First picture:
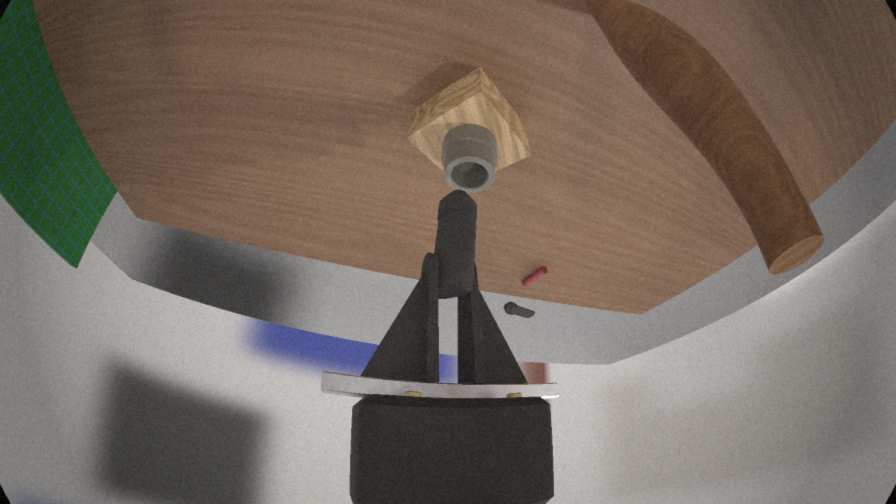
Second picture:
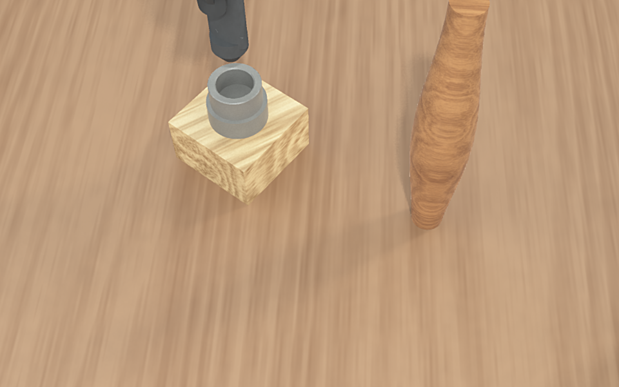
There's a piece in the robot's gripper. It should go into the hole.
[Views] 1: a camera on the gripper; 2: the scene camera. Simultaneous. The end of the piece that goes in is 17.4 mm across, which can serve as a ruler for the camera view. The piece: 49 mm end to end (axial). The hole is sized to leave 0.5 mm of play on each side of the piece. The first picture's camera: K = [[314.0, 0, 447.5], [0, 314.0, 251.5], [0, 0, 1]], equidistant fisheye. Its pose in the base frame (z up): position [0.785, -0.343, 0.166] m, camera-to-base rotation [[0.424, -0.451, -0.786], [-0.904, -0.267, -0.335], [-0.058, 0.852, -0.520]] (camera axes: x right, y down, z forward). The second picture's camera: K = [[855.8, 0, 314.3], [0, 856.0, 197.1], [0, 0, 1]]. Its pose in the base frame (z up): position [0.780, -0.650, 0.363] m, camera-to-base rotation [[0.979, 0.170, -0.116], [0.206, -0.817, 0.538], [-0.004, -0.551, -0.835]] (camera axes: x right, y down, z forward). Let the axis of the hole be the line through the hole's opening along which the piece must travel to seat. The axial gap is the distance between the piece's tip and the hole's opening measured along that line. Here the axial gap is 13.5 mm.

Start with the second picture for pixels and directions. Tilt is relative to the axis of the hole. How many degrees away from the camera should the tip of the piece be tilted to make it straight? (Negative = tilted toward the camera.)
2°

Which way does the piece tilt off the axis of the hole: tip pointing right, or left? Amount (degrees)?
0°

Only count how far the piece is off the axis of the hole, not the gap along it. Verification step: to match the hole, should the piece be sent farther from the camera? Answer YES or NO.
NO

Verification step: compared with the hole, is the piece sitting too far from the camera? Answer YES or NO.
YES
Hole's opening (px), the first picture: x=469, y=176
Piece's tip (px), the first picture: x=459, y=195
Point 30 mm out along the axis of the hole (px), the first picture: x=468, y=224
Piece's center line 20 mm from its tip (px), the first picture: x=455, y=229
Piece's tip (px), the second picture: x=231, y=56
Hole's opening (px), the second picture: x=234, y=82
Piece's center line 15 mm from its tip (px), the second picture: x=228, y=32
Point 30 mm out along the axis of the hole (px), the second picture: x=229, y=38
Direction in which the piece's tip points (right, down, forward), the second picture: [0.01, 0.58, 0.82]
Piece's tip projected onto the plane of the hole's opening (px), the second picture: x=233, y=75
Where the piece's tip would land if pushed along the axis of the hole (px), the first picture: x=460, y=175

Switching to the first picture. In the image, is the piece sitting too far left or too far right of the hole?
Left

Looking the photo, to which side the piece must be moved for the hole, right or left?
Right
